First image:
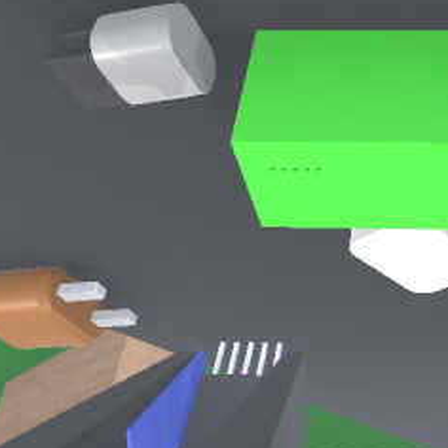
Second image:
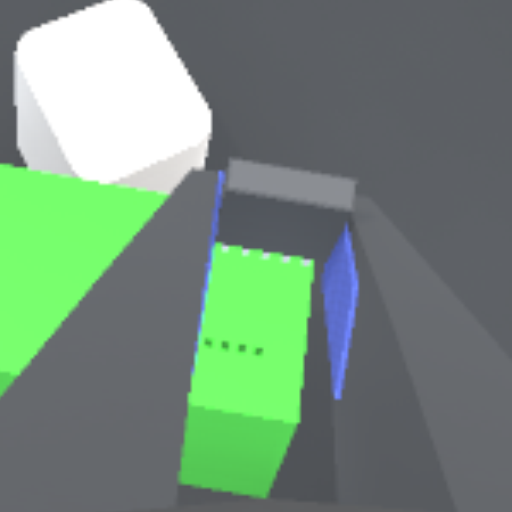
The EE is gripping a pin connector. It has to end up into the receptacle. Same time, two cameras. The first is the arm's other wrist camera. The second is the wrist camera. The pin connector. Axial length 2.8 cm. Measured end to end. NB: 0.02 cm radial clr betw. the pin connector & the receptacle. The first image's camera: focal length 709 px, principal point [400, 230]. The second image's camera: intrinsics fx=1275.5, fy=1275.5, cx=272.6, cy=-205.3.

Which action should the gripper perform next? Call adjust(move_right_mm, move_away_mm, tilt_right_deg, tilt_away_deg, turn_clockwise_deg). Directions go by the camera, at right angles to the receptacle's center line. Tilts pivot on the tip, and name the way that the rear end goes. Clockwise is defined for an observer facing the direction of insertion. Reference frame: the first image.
adjust(2.7, 6.2, 2, 10, 0)
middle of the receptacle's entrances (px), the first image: [295, 170]
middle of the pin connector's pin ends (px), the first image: [251, 343]
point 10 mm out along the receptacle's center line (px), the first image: [289, 207]
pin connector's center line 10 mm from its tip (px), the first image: [240, 393]
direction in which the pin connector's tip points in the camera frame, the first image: [0.04, -0.72, 0.69]
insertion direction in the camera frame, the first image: [0.05, -0.83, 0.55]
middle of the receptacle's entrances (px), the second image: [225, 345]
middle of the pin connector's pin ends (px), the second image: [265, 255]
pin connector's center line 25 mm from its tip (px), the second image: [288, 191]
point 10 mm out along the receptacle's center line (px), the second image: [232, 317]
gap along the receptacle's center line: 44.5 mm
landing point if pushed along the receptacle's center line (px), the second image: [224, 391]
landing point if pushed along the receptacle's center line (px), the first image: [285, 150]

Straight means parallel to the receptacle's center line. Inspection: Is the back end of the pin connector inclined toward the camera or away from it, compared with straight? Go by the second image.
The back end is inclined 10° toward the camera.
